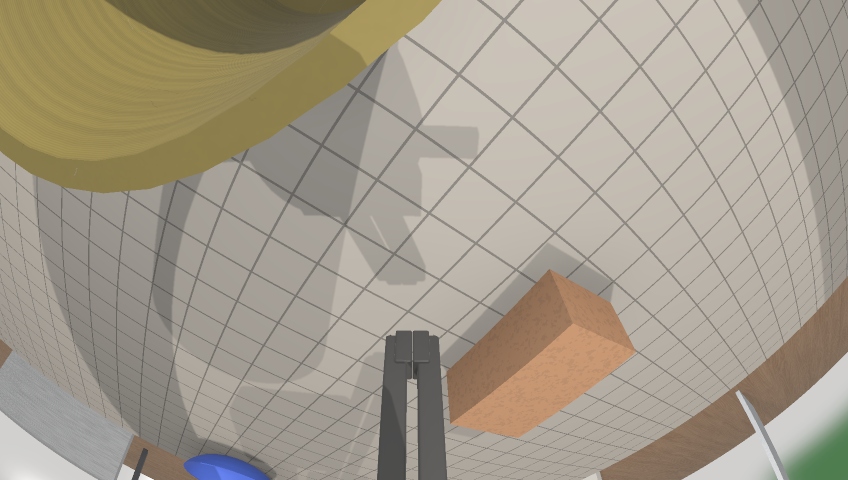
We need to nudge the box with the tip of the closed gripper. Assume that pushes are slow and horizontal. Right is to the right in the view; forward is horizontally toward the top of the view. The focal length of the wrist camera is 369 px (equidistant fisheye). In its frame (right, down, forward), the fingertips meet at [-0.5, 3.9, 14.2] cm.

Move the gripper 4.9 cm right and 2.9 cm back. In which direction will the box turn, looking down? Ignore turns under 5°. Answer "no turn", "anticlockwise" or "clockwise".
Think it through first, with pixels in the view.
The push goes from [412, 340] to [520, 376].
In the view, it goes mostly right.
The center of mass is at [533, 365]. Projected to the push's height, it's at [538, 382].
The push's line passes through the center of mass.
Pushing right, through the center of mass, slides it with almost no turn.
Answer: no turn
